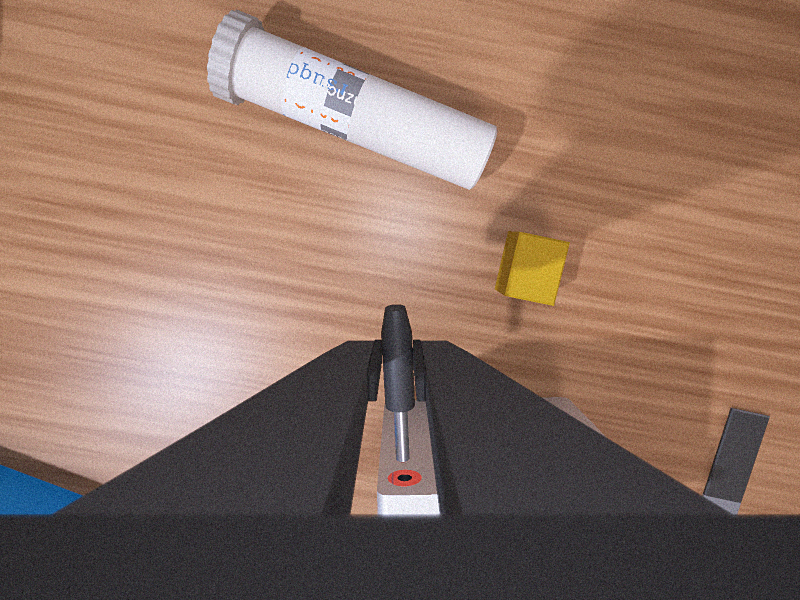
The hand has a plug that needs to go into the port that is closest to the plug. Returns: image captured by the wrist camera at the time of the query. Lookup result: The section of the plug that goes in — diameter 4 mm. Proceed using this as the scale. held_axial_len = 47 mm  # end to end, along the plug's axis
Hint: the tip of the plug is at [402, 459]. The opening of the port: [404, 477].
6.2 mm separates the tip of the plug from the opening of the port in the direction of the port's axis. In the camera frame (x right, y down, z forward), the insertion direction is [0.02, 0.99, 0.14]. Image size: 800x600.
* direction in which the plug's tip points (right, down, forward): [0.04, 0.95, 0.32]
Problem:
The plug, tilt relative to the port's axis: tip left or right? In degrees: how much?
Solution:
right, 1°
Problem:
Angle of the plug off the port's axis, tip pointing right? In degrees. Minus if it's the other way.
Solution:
1
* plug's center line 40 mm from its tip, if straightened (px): [399, 324]
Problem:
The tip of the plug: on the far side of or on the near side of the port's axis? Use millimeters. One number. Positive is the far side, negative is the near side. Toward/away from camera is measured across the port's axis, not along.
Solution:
-1.0
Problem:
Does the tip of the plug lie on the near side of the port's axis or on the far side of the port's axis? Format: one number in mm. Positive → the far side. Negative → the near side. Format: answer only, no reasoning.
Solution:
-1.0
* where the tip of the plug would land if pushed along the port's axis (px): [403, 479]
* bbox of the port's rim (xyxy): [397, 474, 412, 481]
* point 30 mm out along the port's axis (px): [402, 379]
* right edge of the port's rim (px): [412, 477]
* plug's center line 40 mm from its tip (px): [396, 331]
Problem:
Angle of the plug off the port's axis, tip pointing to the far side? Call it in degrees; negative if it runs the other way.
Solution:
10
